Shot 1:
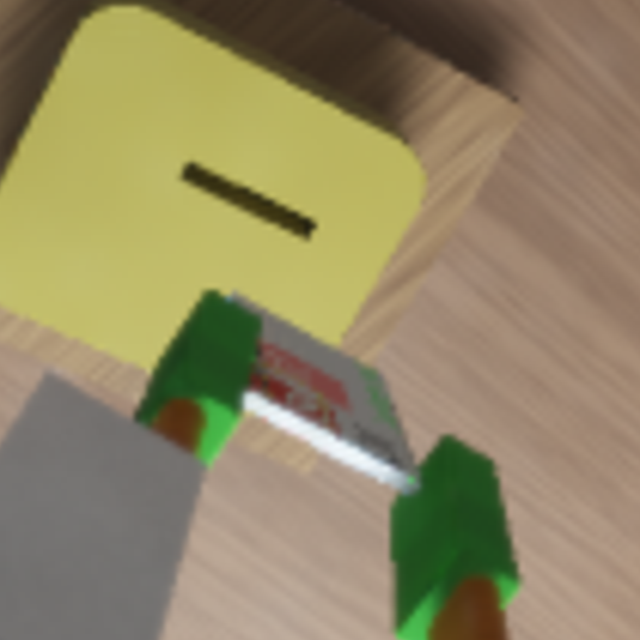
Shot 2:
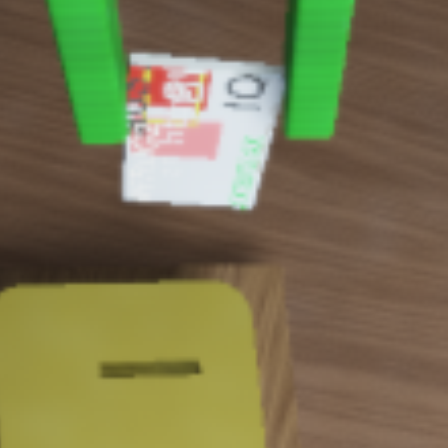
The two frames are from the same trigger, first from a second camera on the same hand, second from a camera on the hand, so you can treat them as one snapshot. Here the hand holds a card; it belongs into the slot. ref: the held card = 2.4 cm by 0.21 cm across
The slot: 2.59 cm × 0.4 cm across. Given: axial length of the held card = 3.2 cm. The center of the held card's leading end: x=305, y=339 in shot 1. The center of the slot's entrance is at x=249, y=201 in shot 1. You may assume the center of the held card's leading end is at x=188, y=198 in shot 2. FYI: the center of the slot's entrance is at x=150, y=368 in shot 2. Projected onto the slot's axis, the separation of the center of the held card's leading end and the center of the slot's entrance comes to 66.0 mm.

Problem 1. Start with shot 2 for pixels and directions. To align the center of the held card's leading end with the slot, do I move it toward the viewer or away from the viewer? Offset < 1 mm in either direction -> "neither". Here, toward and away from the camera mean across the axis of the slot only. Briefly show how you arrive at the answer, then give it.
Shot 2: leading end at x=188, y=198, slot at x=150, y=368
Shot 1: leading end at x=305, y=339, slot at x=249, y=201
Let g be the gap along the axis, d the offset away from shot 2's camera, and s the offset to the right in shot 2
s ≈ 2.7 mm
In shot 2 it looks 29.8 mm out along the axis: 0.42 g + 0.91 d - 0.01 s = 29.8
In shot 1 it looks 19.7 mm out along the axis: 0.29 g - 0.58 d + 0.76 s = 19.7
Solving: g = 65.7 mm, d = 2.4 mm
Final answer: toward
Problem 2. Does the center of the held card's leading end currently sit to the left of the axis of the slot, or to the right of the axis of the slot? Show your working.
Leading end at x=188, y=198, slot at x=150, y=368
Gap along the axis ≈ 66.0 mm
Pushed straight in, it lands at x=162, y=361
Its miss has a component of 10.5 px to the right
Scale that way ≈ 3.96 px/mm
Offset = 10.5 / 3.96 = 2.7 mm
Final answer: right
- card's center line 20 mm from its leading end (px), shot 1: x=321, y=401
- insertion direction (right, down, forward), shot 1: [-0.14, -0.36, 0.92]
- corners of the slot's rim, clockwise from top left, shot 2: x=98, y=362, x=199, y=359, x=201, y=374, x=100, y=378
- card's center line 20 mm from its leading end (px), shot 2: x=200, y=121
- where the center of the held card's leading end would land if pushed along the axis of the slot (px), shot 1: x=269, y=200
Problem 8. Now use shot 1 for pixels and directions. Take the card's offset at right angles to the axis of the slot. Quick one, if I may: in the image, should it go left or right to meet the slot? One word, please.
left
